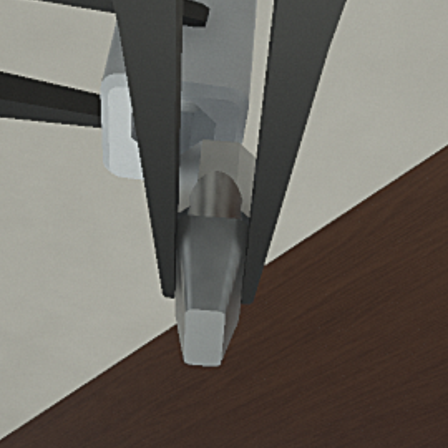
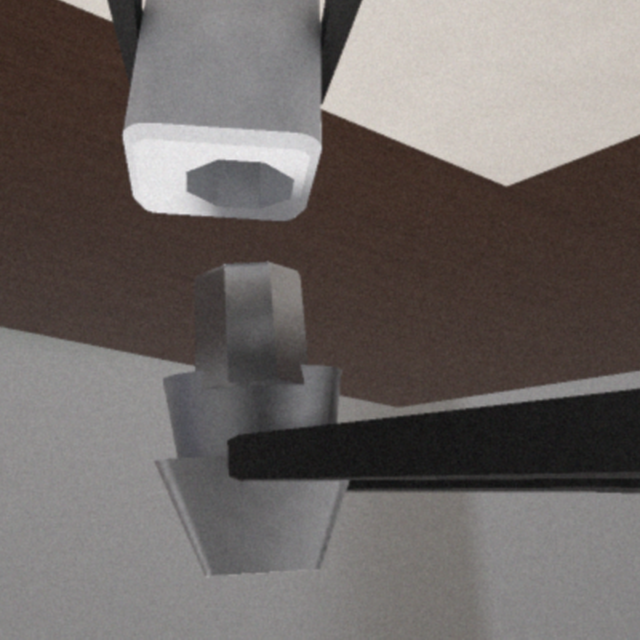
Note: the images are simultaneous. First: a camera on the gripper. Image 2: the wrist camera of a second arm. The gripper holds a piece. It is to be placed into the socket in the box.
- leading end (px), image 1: (219, 172)
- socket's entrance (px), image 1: (173, 130)
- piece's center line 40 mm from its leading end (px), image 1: (205, 316)
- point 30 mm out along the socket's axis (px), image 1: (157, 232)
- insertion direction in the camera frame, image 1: [0.08, -0.82, 0.57]
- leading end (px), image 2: (247, 280)
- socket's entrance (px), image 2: (239, 185)
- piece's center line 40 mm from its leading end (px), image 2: (260, 533)
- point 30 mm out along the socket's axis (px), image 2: (228, 355)
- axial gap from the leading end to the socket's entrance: 13.5 mm
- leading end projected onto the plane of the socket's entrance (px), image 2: (250, 212)
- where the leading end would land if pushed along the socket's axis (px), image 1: (223, 128)
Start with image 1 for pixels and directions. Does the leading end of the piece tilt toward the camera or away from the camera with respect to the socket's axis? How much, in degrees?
away, 6°
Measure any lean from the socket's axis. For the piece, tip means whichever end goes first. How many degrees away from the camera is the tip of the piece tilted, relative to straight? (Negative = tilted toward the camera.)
6°
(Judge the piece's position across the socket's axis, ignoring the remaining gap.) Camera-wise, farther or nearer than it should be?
Nearer
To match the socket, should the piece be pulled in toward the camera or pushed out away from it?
Pushed out
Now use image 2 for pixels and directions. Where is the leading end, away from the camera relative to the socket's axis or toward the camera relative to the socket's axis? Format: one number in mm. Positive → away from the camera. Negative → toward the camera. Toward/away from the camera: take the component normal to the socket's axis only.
11.6
